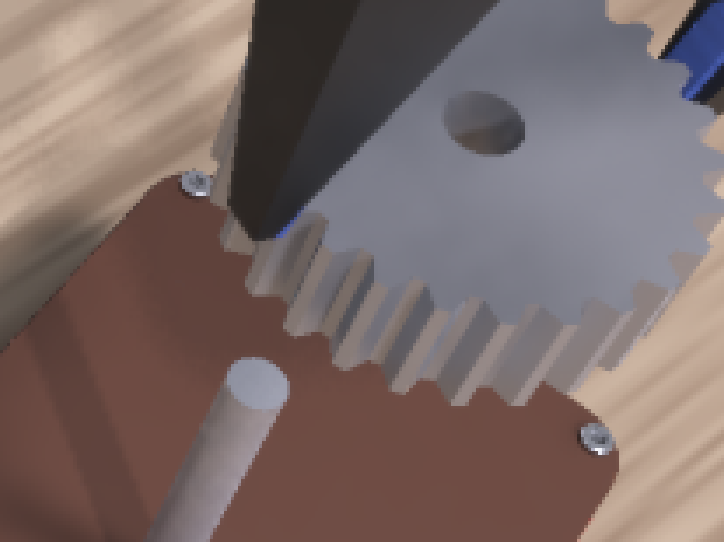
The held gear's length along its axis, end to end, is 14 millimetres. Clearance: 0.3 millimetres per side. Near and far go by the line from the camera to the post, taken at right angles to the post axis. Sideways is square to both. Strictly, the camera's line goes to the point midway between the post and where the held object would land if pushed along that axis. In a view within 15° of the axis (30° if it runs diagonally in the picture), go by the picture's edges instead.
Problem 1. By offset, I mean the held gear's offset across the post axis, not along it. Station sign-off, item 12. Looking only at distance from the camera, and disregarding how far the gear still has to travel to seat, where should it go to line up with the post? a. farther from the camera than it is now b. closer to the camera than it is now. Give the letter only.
a
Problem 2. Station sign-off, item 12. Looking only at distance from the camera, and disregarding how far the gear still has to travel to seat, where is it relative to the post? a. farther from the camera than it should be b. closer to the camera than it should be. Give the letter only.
b
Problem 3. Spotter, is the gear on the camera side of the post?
Yes
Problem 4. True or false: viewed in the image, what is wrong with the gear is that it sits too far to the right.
True
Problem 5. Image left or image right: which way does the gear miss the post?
Image right
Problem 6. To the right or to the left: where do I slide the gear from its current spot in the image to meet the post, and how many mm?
To the left, 7.9 mm
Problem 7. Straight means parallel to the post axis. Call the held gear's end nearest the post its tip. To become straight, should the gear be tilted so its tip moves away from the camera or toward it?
It should be tilted so its tip moves toward the camera.
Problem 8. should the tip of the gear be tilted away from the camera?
no
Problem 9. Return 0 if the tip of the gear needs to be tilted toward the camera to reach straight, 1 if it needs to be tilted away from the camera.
0
